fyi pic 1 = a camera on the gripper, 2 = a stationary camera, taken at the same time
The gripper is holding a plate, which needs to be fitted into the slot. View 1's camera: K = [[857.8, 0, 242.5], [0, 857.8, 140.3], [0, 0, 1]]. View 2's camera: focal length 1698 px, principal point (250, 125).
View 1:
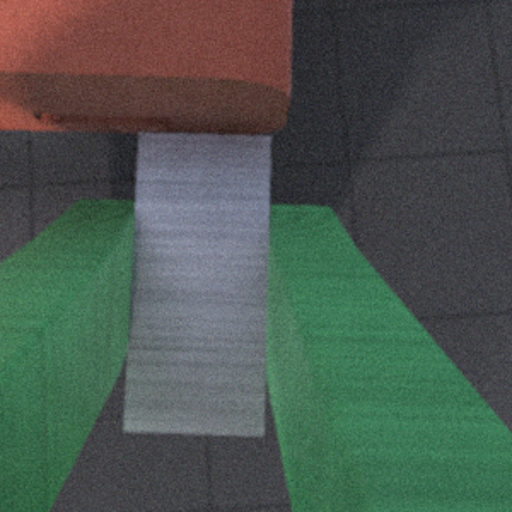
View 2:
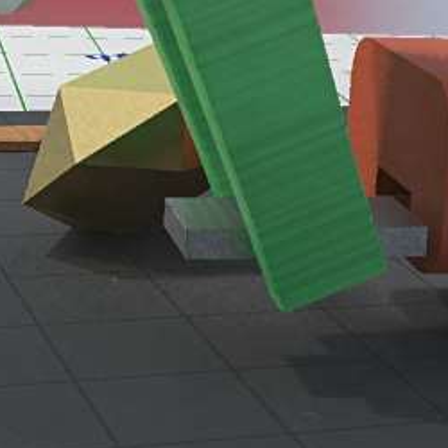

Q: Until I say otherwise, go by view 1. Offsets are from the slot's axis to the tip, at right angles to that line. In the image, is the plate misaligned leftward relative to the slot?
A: No

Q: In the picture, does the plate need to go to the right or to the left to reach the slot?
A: It needs to go to the left.

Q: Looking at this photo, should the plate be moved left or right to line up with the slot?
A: It should be moved left.
